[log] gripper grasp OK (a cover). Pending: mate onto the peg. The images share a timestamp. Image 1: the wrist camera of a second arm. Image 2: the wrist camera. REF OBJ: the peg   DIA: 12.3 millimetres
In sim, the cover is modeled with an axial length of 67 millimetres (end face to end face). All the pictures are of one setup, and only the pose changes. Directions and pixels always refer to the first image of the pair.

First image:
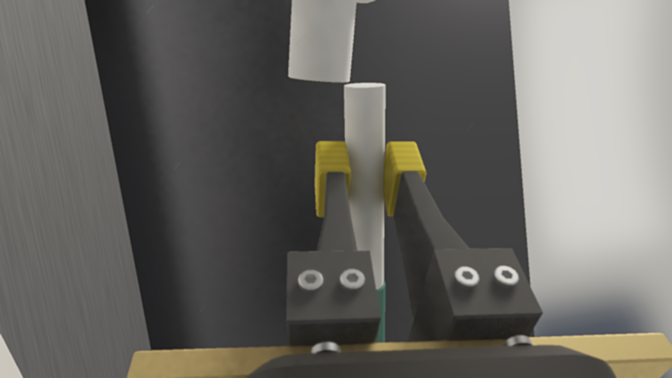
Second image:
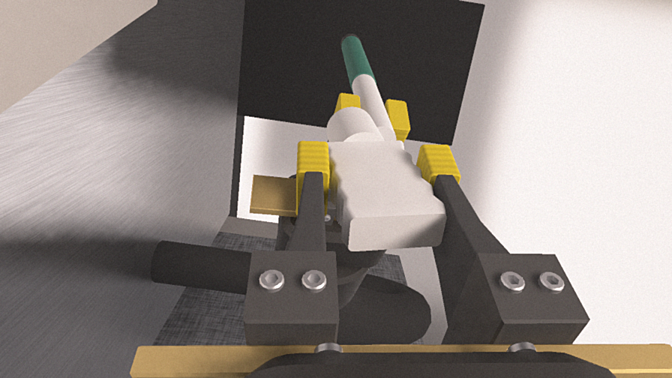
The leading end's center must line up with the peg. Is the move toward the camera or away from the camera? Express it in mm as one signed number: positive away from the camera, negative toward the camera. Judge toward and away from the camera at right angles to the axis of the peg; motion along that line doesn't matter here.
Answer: -2.5

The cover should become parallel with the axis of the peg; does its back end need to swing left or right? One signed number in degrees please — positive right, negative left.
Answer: -6

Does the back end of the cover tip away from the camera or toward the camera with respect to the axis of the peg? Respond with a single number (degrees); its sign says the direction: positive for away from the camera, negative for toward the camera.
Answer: 2
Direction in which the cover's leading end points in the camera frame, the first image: [-0.08, 0.95, 0.29]

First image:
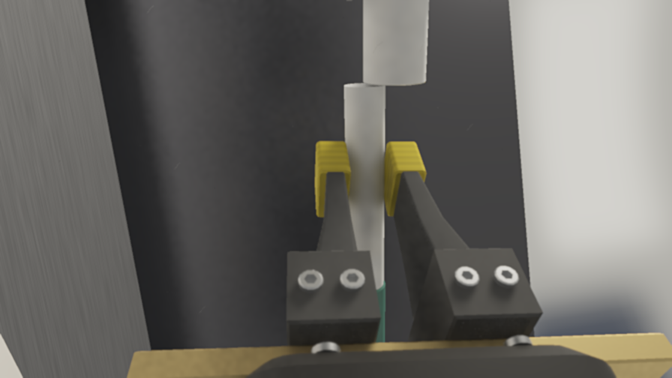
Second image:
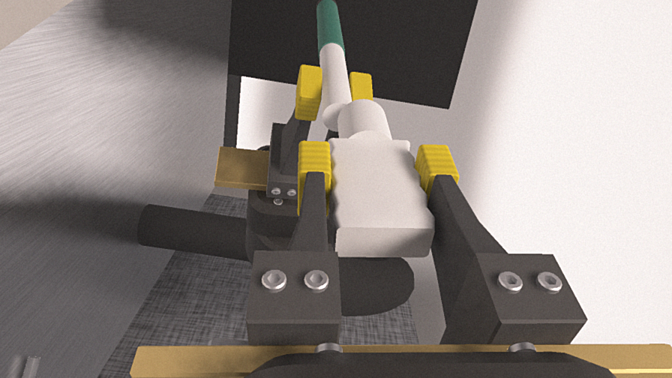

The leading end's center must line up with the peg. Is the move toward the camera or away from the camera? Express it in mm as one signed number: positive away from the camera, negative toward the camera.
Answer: -1.9

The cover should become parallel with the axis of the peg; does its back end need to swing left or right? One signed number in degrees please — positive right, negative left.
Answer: 0

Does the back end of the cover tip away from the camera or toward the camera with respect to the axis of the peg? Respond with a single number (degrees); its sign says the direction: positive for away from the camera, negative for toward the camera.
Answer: -1
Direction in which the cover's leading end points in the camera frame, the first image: [0.02, 0.94, 0.33]

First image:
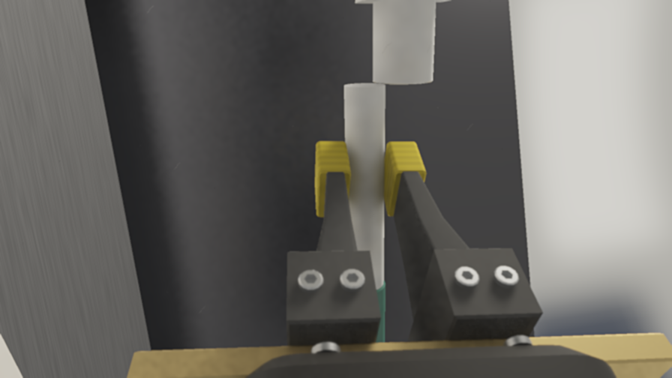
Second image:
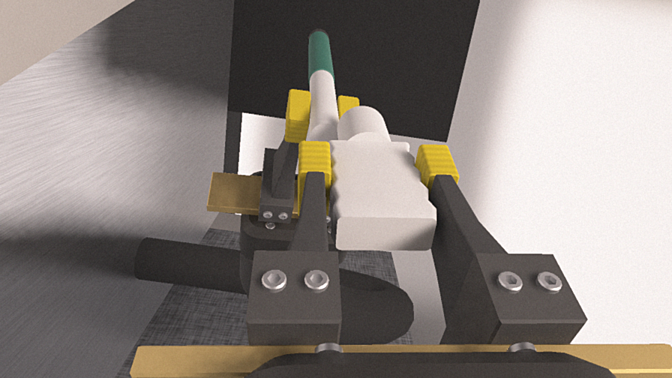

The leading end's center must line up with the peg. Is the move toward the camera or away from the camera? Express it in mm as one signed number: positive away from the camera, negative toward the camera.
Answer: -8.4

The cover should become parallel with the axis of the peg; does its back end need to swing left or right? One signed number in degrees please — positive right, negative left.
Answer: 0

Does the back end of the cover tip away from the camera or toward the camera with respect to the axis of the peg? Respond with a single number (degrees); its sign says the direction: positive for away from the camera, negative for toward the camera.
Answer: 0
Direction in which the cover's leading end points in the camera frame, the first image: [0.03, 0.95, 0.32]

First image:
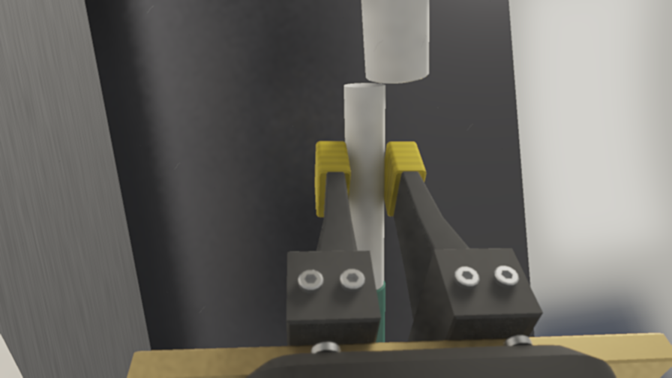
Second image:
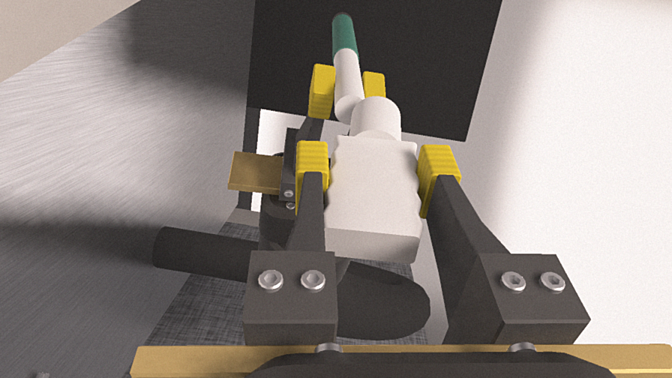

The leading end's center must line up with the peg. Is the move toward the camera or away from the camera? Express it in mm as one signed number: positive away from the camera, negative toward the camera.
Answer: -1.5

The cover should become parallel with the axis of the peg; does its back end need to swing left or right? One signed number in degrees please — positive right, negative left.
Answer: 3

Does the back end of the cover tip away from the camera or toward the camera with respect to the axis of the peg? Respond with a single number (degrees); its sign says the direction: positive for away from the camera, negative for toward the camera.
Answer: -9
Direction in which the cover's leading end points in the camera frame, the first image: [0.09, 0.88, 0.46]

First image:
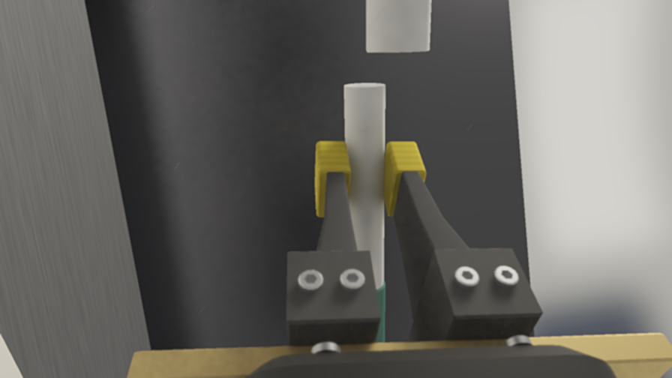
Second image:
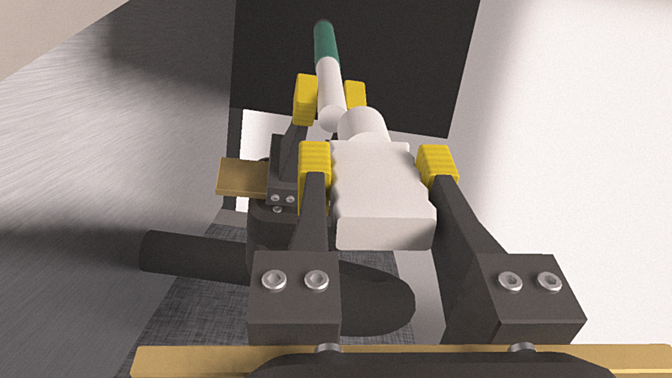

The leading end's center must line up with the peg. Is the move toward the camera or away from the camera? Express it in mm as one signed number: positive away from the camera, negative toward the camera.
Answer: -3.5

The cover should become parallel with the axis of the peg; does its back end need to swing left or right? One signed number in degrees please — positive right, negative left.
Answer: 0

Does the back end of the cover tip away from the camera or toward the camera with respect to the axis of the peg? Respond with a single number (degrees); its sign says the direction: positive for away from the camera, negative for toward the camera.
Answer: 0
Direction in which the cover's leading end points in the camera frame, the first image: [0.03, 0.95, 0.31]
